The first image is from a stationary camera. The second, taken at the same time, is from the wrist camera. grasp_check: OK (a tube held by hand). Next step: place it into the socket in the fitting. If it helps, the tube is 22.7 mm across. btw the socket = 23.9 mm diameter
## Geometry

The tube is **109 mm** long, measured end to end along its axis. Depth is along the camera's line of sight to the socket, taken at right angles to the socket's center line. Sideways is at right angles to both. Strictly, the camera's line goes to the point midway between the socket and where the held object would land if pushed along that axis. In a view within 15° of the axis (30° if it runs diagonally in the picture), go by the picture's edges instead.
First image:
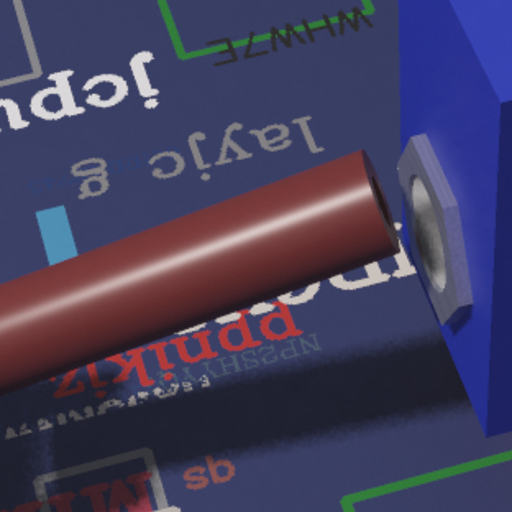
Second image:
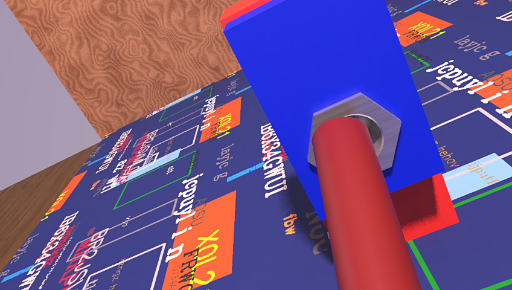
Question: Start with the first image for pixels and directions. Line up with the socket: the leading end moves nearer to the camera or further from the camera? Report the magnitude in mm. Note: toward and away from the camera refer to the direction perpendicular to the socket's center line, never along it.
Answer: Further, 3.0 mm
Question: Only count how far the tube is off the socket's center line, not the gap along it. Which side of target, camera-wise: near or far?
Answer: Near.
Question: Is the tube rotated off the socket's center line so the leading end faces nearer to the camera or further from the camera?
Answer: Nearer
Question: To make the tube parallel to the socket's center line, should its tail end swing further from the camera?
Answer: No
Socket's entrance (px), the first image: [426, 233]
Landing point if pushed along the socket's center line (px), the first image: [419, 191]
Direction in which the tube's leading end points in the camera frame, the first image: [0.93, -0.32, -0.21]
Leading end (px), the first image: [381, 201]
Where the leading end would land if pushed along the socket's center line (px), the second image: [336, 130]
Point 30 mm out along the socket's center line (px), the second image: [371, 176]
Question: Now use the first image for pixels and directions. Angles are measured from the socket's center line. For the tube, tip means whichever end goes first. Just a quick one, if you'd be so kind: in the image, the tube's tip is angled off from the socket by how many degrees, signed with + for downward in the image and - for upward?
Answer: -6°
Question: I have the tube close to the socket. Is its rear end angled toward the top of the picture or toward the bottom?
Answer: Bottom
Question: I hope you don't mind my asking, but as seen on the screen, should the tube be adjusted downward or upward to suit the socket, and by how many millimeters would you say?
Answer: Downward, 8.7 mm
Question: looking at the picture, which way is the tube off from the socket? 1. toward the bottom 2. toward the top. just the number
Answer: 2
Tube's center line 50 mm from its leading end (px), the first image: [160, 282]
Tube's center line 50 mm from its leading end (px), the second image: [367, 244]
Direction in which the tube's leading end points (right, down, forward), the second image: [-0.03, -0.67, 0.74]
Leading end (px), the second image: [340, 138]
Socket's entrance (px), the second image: [353, 142]
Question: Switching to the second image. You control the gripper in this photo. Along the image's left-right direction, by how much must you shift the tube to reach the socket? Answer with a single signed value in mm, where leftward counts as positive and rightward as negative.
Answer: -4.4 mm
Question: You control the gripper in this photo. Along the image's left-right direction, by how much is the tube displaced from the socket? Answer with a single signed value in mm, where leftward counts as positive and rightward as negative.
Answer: +4.4 mm
